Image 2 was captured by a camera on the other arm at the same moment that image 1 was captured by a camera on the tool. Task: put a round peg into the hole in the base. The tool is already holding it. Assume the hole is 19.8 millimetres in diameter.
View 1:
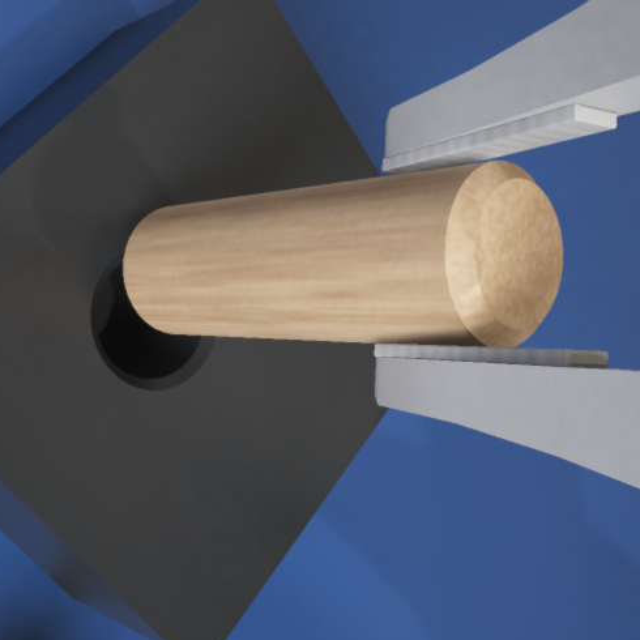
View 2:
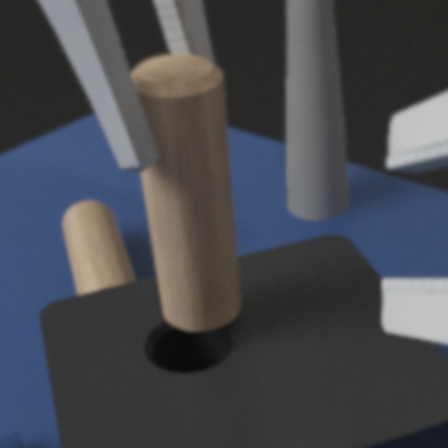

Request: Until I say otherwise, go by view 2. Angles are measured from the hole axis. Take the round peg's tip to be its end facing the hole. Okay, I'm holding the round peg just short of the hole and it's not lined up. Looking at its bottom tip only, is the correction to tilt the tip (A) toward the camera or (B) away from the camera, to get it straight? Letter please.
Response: A
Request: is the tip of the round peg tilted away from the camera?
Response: yes
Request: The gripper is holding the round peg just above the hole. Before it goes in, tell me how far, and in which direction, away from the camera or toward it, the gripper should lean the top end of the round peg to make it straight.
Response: 1.5 degrees, away from the camera
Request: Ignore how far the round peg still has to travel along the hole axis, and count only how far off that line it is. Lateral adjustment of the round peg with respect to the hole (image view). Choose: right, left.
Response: Left
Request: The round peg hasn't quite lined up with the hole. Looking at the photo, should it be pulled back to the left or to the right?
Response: It should be pulled back to the left.
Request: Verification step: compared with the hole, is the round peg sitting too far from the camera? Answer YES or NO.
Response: YES
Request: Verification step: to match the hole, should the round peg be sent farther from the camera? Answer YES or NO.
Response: NO
